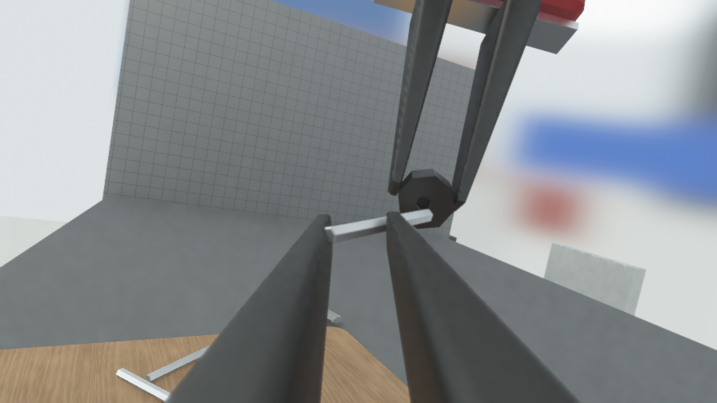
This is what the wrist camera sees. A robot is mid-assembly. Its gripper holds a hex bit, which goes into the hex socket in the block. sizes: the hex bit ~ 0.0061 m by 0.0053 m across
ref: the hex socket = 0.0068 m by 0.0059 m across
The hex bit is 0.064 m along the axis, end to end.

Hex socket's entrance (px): (423, 203)
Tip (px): (427, 215)
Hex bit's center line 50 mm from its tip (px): (356, 230)
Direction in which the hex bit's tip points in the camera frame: [0.63, -0.07, 0.77]
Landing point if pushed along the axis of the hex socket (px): (425, 207)
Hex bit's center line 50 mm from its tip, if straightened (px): (436, 265)

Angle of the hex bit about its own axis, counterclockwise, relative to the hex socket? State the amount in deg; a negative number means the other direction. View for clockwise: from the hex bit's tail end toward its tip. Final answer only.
1

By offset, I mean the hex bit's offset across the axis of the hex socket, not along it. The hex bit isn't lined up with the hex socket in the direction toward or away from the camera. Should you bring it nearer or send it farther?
Nearer

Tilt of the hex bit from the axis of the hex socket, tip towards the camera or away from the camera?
Away

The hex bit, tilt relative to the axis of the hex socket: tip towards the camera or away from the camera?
Away

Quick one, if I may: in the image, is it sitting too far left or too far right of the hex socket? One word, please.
right

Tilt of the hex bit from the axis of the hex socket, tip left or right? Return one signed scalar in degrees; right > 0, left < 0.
30

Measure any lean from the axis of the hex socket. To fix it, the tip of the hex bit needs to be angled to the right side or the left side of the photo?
It needs to be angled to the left side.
